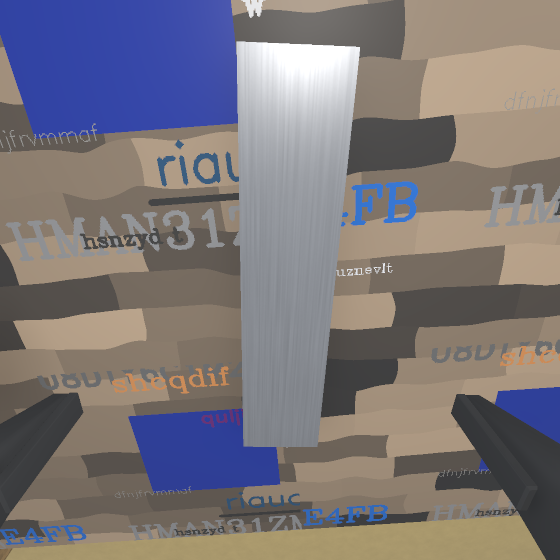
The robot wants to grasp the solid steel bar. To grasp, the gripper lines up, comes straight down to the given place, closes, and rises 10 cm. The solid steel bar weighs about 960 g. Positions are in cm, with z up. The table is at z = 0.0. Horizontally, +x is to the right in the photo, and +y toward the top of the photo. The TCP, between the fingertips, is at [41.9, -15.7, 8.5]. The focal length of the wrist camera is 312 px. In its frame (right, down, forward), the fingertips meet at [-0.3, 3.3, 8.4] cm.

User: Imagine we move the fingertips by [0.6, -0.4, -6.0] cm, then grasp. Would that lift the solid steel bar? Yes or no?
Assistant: No
